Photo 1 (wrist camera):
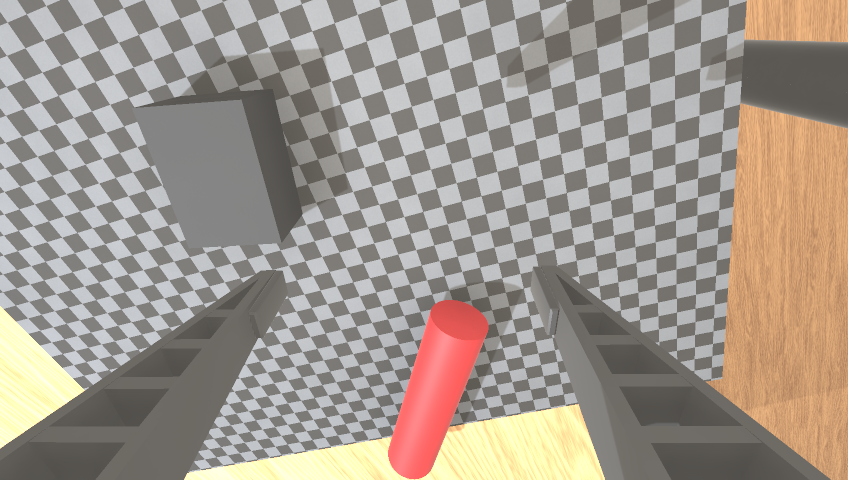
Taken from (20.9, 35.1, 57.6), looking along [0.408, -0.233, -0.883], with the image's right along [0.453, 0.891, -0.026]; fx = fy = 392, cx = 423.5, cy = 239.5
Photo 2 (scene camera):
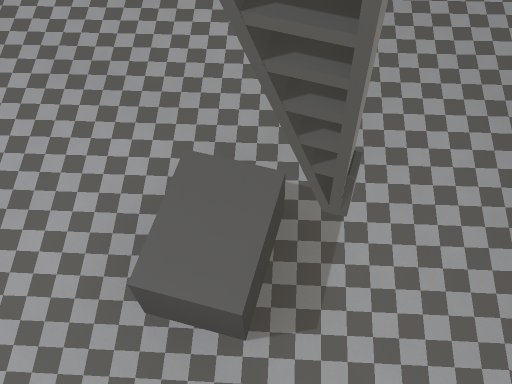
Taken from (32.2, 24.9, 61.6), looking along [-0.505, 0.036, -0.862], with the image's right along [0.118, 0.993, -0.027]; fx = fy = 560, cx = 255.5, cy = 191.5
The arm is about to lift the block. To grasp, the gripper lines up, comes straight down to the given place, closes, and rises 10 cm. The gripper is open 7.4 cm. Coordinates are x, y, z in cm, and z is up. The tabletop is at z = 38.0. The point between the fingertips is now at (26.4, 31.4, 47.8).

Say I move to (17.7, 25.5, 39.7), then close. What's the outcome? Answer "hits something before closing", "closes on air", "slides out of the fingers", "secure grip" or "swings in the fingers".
closes on air

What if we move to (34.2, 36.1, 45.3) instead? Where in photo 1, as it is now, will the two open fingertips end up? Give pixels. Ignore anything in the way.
(510, 346) and (693, 344)

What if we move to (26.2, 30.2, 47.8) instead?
(251, 290) and (491, 286)

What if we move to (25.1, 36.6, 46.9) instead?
(416, 160) and (689, 153)

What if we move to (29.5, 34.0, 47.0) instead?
(409, 309) and (631, 306)
